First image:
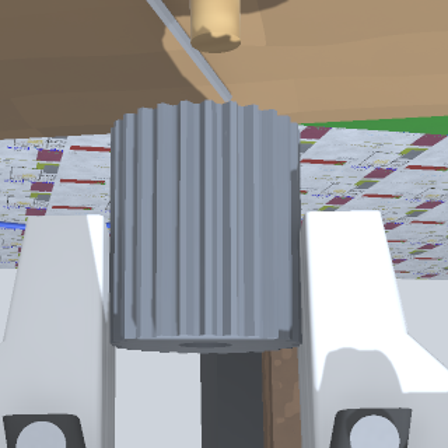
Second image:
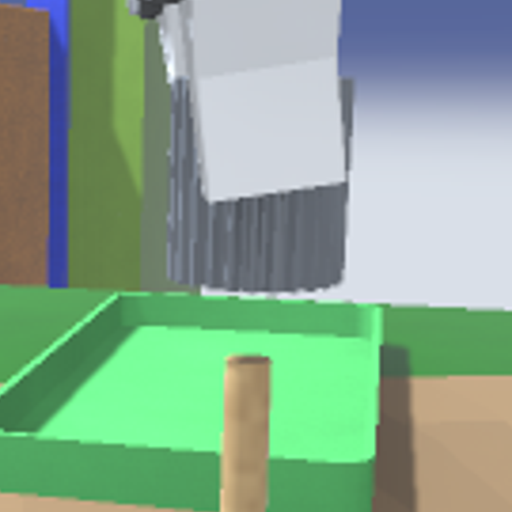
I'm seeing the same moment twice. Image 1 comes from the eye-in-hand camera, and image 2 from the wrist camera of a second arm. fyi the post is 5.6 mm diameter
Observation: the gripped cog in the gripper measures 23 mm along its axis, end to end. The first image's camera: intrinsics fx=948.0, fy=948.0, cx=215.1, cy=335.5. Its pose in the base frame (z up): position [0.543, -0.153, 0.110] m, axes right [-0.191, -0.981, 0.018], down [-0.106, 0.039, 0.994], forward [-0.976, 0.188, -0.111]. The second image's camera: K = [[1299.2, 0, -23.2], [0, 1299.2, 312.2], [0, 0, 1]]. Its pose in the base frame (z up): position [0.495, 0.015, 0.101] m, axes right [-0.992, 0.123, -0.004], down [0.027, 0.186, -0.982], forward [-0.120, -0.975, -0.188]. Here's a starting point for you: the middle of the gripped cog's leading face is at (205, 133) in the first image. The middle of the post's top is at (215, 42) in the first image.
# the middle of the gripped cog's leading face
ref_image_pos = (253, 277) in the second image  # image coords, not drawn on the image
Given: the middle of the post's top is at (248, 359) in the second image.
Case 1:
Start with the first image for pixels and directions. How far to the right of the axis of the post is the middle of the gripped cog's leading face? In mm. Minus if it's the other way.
-1.3
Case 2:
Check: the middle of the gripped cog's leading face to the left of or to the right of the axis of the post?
Left
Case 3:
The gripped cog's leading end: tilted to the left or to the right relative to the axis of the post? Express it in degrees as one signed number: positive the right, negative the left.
1
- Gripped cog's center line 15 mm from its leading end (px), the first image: (205, 267)
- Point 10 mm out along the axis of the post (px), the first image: (217, 129)
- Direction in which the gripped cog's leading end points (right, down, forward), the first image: [0.00, -0.99, 0.11]
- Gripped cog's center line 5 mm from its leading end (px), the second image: (255, 235)
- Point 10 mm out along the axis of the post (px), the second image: (251, 278)
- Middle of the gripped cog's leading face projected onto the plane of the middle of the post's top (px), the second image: (250, 361)
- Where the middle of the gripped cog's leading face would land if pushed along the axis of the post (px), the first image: (203, 43)
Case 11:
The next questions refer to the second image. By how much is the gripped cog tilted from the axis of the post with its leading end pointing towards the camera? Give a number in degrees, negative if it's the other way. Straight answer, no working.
-1
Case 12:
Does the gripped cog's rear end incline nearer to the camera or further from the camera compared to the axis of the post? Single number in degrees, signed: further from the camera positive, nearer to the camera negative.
-1
